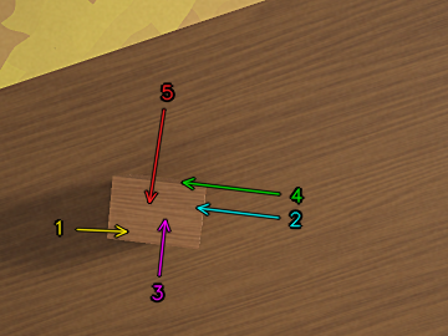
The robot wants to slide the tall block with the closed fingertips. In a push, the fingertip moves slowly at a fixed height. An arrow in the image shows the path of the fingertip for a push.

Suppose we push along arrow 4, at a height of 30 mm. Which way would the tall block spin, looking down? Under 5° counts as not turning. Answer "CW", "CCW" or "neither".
CCW
